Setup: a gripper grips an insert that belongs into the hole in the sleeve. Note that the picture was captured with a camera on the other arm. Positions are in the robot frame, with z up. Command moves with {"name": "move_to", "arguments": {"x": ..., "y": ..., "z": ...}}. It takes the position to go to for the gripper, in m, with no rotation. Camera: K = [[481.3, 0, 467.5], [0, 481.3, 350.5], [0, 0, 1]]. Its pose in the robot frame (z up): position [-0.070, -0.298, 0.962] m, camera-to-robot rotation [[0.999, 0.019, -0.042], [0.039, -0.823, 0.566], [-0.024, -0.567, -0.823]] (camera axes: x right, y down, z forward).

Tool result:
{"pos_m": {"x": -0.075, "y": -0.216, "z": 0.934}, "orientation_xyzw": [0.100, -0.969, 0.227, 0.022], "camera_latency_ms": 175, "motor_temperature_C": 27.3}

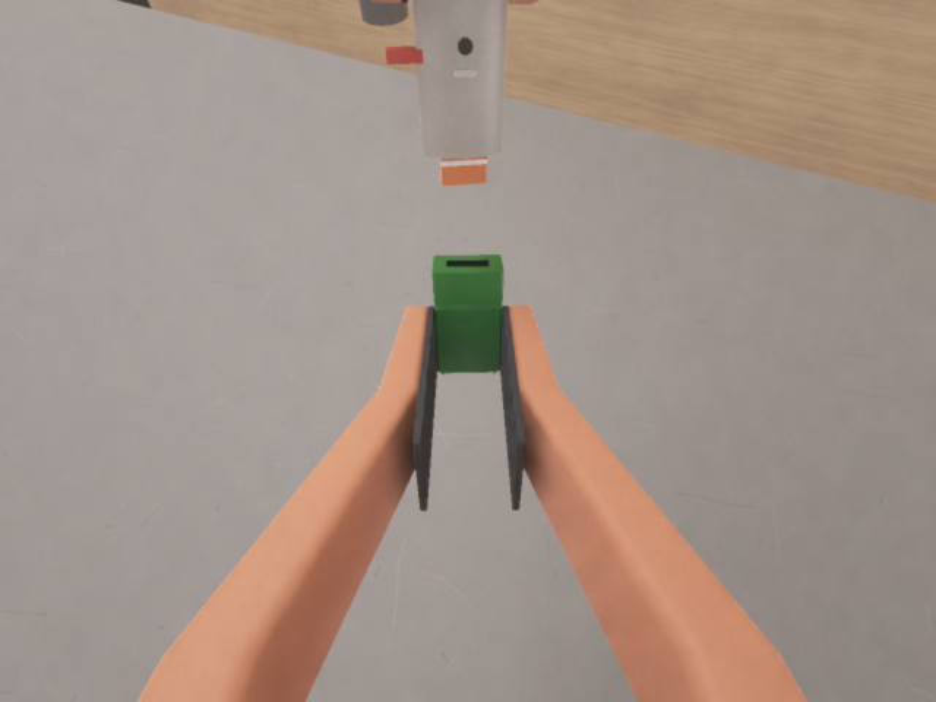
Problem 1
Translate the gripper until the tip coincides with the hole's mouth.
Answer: {"name": "move_to", "arguments": {"x": -0.074, "y": -0.225, "z": 0.922}}
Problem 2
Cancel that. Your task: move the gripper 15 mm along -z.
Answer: {"name": "move_to", "arguments": {"x": -0.075, "y": -0.216, "z": 0.919}}
